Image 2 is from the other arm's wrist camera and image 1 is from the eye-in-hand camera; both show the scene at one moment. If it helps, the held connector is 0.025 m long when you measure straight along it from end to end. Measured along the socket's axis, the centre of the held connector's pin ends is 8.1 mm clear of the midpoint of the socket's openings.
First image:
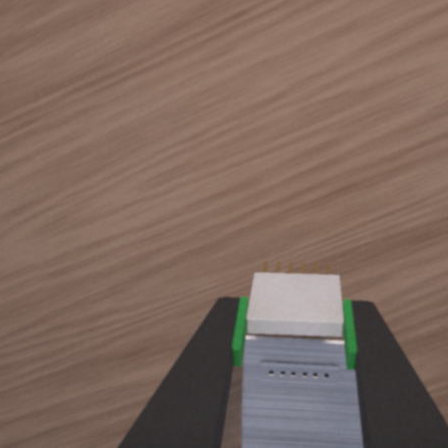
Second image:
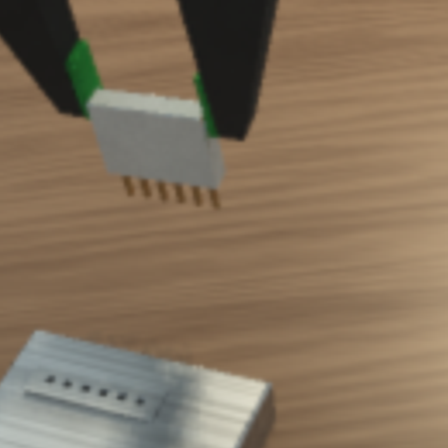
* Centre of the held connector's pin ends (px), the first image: (297, 264)
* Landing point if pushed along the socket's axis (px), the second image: (178, 233)
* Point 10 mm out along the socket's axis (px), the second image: (84, 348)
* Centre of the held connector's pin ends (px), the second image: (173, 200)
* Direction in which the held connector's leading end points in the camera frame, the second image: [0.06, 0.56, 0.83]
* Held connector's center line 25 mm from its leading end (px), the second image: (148, 104)

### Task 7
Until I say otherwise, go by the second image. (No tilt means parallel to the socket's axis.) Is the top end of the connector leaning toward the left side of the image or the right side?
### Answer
Left side

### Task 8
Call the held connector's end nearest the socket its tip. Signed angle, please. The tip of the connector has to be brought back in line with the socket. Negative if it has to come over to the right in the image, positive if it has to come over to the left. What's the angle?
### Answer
5°
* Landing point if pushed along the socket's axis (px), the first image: (297, 252)
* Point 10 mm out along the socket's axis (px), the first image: (298, 396)

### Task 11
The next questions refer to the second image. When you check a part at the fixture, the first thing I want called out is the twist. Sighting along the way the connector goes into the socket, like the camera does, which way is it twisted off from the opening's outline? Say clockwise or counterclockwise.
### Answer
counterclockwise

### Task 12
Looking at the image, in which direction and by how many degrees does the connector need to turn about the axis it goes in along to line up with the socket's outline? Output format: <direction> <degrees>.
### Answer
clockwise 2

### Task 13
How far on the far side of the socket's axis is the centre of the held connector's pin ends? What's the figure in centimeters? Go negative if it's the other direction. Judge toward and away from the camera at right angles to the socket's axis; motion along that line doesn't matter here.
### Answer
3.70

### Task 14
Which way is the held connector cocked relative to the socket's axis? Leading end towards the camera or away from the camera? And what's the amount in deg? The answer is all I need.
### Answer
Away, 7°

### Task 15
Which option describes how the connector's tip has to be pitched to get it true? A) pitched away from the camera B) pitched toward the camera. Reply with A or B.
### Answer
B
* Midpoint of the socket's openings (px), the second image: (94, 389)

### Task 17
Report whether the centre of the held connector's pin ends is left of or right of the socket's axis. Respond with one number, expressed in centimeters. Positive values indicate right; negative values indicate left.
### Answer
2.02
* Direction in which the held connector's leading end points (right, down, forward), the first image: [0.04, -0.41, 0.91]
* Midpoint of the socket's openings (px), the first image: (299, 374)
